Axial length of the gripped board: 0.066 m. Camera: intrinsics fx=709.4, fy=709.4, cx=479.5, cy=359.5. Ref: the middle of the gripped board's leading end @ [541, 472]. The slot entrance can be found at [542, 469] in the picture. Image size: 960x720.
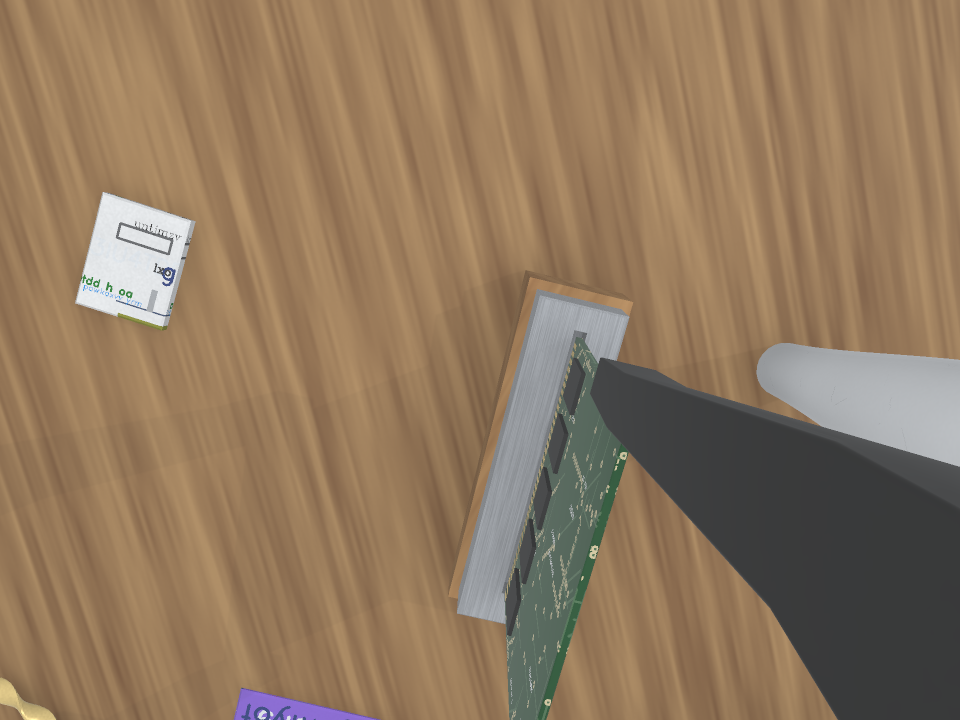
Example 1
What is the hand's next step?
It's lined up and straight, so guide it straight in.
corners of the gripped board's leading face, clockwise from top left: [574, 342], [580, 344], [511, 591], [505, 589]
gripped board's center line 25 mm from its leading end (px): [549, 515]
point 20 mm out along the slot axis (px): [548, 502]
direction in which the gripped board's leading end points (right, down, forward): [0.01, -0.24, 0.97]
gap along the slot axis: 1.1 mm
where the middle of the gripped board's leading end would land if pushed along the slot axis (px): [541, 470]
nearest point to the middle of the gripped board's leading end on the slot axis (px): [542, 470]
